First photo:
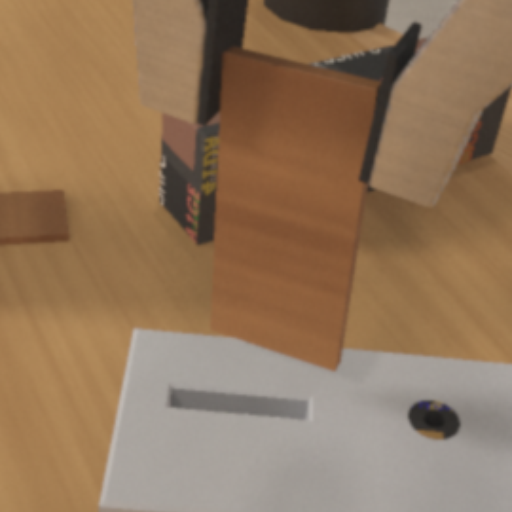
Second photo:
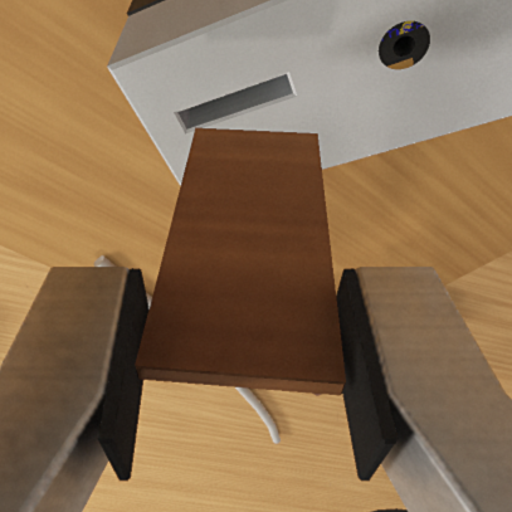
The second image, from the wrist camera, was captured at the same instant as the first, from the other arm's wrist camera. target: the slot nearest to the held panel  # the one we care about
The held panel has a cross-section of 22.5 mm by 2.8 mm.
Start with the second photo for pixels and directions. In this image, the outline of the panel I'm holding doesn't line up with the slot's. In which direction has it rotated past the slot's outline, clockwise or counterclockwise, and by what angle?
Clockwise, 22°.
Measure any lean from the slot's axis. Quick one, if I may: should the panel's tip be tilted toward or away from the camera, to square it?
Toward
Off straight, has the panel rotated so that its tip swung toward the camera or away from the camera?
Away from the camera
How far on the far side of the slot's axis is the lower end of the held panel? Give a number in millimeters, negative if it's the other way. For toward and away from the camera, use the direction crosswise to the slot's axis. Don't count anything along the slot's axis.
-1.6
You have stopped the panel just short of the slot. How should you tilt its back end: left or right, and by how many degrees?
Right, 3°
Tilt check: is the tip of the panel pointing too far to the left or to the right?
right
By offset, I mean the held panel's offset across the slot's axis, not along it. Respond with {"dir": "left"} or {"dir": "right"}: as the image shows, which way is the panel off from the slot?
{"dir": "right"}
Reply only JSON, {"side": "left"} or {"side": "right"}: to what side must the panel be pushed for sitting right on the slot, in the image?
{"side": "left"}
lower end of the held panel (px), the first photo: [274, 346]
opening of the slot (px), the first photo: [240, 401]
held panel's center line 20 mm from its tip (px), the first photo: [284, 247]
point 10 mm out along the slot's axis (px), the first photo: [245, 361]
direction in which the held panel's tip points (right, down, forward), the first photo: [-0.07, 0.80, 0.59]
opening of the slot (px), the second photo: [234, 104]
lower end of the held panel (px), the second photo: [255, 136]
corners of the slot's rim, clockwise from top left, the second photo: [177, 113], [287, 75], [293, 94], [186, 130]
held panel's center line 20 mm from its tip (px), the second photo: [251, 205]
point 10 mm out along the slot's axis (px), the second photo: [233, 131]
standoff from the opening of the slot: 14.0 mm
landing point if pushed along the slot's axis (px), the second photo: [254, 97]
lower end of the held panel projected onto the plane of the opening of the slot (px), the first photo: [266, 403]
